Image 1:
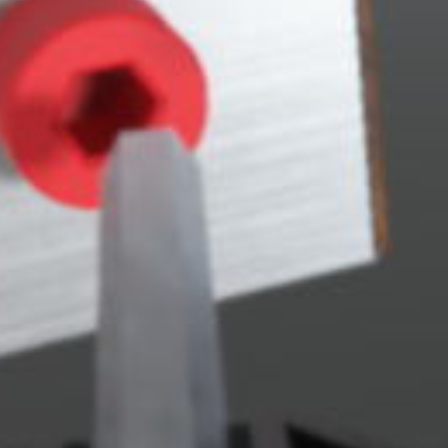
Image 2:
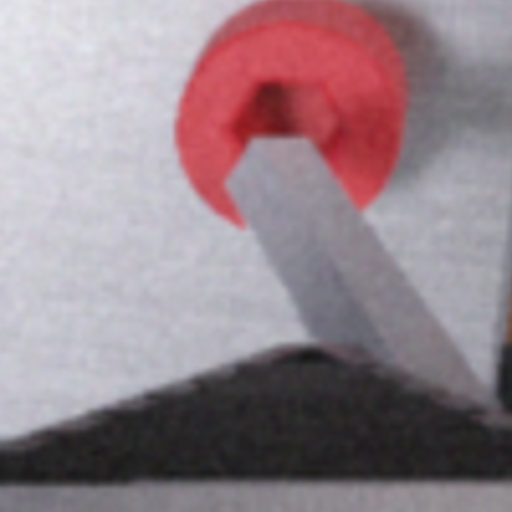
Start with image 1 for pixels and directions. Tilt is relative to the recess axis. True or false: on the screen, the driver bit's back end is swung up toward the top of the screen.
False

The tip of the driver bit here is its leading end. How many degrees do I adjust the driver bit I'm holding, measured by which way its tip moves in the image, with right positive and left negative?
-15.6°

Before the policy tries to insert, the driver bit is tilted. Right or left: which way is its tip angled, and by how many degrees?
Right, 15.6 degrees
